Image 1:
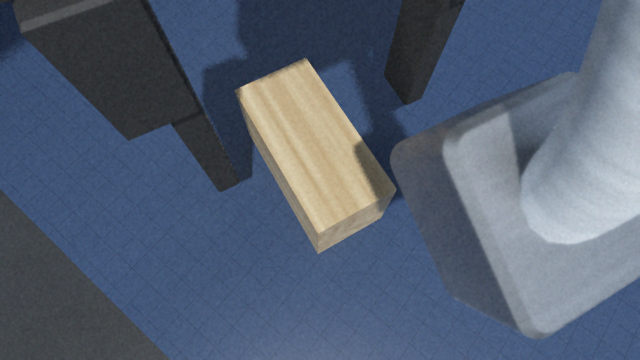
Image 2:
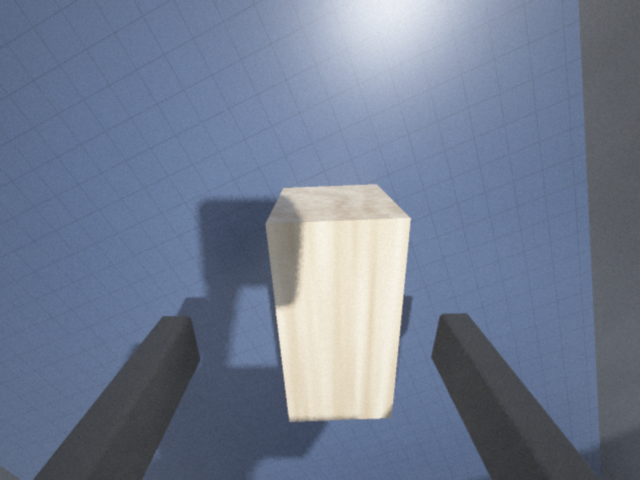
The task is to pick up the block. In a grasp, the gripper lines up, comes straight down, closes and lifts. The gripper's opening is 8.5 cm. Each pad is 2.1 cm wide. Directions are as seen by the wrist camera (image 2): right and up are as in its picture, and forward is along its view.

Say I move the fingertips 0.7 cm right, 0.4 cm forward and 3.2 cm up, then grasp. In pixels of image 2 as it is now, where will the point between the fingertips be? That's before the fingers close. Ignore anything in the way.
(334, 245)

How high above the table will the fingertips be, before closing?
1.5 cm

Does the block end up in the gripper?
Yes
